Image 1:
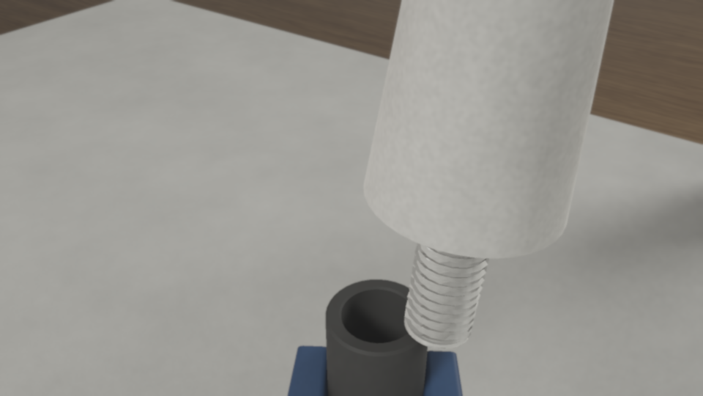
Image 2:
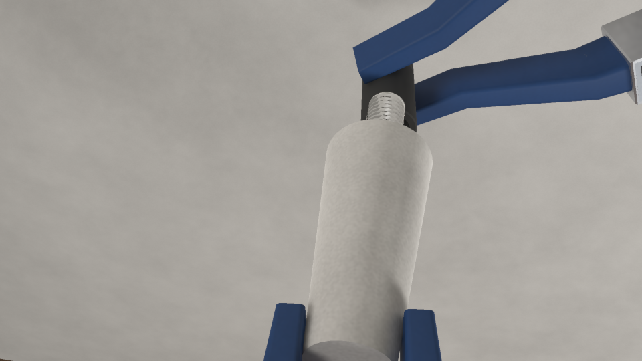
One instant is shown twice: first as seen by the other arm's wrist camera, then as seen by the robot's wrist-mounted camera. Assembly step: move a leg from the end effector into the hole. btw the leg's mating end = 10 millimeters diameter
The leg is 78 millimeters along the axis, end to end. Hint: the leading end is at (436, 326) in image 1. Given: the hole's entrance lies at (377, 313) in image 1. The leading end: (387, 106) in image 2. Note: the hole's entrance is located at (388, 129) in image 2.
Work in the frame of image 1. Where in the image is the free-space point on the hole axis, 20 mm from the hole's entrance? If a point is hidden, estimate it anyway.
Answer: (380, 206)

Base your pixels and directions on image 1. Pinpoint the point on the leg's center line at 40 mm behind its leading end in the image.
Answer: (491, 64)

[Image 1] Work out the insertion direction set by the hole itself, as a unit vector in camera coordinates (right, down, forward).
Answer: [0.00, 0.81, 0.59]

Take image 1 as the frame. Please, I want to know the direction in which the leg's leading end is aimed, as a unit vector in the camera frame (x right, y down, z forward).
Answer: [-0.09, 0.84, 0.53]

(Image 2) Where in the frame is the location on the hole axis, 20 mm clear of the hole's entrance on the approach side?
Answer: (389, 181)

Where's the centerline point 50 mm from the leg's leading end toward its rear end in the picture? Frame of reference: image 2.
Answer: (365, 248)

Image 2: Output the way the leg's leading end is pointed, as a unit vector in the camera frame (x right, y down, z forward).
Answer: [0.17, -0.69, 0.71]

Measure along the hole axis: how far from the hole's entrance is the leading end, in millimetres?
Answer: 0.6 mm

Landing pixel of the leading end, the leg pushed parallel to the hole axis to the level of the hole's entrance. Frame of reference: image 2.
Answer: (387, 104)

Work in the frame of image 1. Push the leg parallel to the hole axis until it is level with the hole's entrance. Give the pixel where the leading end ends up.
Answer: (436, 329)

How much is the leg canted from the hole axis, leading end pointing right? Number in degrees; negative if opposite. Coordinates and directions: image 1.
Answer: -5

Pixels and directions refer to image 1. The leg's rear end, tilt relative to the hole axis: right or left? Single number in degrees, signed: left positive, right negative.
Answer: -5

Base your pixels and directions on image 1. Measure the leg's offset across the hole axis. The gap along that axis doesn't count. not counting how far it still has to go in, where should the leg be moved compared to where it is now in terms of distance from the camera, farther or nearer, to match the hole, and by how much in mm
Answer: farther, 2.2 mm

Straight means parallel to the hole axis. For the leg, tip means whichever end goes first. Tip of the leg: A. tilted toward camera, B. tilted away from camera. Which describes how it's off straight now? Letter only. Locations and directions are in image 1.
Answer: A

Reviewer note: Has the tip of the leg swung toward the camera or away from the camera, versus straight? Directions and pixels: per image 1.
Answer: The tip has swung 4° toward the camera.

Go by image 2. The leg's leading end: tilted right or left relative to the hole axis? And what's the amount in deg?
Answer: Right, 5°
